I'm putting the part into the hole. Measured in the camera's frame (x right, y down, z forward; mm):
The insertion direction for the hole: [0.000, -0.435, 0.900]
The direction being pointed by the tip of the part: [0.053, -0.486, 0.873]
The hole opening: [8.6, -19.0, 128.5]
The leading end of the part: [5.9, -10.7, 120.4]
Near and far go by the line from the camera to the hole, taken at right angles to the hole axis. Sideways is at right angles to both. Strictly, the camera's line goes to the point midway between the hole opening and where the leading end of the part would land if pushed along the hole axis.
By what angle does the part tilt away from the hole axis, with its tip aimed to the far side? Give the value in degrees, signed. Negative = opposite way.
-3
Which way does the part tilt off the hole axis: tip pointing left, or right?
Right
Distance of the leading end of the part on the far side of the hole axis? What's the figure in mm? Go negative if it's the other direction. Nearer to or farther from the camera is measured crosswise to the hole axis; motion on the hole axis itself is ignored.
3
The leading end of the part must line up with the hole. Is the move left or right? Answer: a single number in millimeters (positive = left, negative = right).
-3
